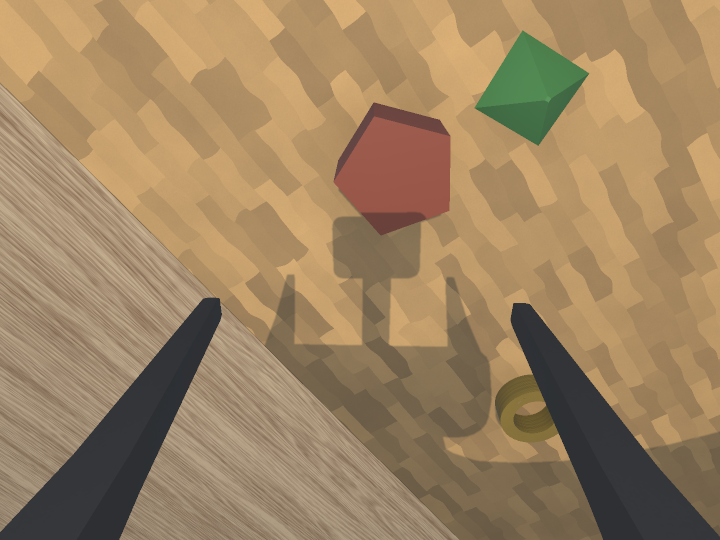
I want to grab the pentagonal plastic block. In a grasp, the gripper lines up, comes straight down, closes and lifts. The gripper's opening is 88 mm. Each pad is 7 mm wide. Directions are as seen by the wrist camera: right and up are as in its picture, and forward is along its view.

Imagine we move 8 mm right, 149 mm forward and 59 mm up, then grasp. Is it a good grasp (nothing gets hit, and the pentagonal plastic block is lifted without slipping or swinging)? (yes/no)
yes

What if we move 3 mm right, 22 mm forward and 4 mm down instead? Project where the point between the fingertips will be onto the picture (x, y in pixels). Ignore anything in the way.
[372, 316]

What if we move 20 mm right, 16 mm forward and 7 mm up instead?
[425, 283]
